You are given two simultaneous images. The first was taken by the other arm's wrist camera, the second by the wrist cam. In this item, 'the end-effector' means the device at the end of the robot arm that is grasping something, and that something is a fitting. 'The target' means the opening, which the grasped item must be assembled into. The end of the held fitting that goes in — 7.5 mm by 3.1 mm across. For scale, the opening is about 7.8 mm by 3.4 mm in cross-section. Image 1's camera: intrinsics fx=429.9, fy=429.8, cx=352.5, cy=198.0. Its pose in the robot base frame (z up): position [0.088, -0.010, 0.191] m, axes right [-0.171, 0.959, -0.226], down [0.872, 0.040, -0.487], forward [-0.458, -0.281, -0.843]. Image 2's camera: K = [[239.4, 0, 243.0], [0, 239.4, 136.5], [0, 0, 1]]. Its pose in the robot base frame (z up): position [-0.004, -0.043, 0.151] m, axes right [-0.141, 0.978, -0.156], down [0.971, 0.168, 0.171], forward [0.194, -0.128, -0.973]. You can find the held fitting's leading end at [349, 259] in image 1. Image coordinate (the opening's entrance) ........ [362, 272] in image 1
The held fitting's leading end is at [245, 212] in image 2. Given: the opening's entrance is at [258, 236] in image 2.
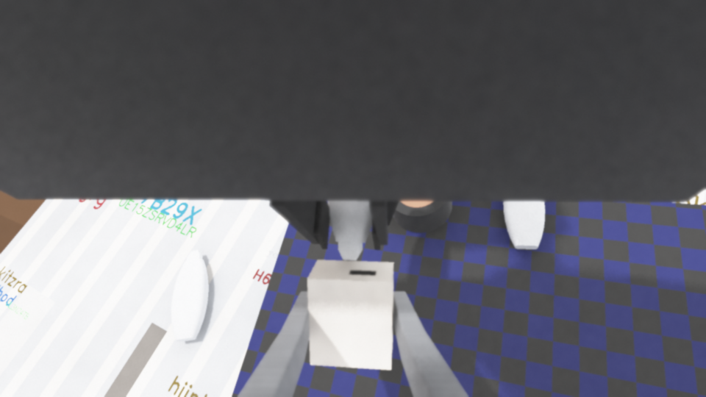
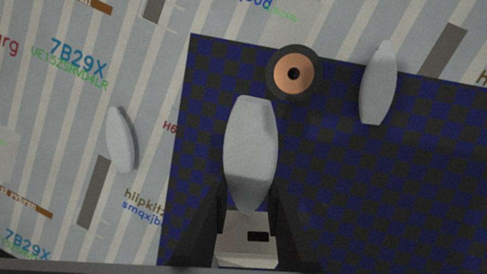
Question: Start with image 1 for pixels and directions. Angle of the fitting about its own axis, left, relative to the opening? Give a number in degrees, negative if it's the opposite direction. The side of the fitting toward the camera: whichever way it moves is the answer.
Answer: 22
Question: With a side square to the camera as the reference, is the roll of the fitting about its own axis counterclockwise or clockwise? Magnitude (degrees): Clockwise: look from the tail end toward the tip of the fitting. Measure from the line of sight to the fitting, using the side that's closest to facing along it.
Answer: Clockwise, 29 degrees
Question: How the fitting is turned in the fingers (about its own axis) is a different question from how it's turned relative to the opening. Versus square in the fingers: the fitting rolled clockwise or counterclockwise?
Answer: Clockwise
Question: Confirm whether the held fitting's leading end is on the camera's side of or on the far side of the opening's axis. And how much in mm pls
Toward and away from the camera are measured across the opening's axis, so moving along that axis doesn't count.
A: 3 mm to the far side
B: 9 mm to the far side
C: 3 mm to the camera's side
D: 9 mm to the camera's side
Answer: B
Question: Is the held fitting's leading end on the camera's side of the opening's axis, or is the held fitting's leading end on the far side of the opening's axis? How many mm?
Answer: Far side, 9 mm
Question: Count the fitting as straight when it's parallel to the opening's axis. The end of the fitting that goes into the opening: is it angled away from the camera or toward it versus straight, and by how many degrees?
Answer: Toward the camera, 21°
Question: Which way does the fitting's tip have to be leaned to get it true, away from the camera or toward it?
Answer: Away
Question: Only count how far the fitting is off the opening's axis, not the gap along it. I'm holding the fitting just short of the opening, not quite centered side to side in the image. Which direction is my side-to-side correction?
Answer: Rightward.
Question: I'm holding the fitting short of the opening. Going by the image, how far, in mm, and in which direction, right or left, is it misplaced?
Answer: 4 mm, left
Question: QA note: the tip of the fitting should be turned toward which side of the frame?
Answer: Right
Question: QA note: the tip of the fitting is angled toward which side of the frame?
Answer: Left
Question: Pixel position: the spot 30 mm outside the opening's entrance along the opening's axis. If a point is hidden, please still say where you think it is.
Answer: [362, 174]
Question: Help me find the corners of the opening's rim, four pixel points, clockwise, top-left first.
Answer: [350, 270], [376, 271], [375, 275], [349, 274]
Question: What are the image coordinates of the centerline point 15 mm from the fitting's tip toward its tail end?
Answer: [351, 213]
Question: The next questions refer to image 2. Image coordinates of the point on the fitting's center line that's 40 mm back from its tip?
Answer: [252, 122]
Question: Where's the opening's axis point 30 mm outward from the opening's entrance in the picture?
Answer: [265, 205]
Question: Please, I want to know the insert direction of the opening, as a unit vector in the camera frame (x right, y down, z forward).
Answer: [-0.02, 0.61, 0.79]
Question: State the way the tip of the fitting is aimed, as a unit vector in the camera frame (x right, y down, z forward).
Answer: [-0.05, 0.85, 0.53]
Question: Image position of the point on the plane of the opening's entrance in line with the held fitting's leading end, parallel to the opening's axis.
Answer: [245, 213]
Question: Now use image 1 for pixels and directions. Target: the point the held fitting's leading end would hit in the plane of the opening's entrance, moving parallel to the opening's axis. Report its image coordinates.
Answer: [349, 261]
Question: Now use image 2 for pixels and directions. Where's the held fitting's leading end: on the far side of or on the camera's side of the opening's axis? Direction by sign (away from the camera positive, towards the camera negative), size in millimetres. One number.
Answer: 8
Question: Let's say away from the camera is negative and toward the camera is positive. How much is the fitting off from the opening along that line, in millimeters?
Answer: -8 mm
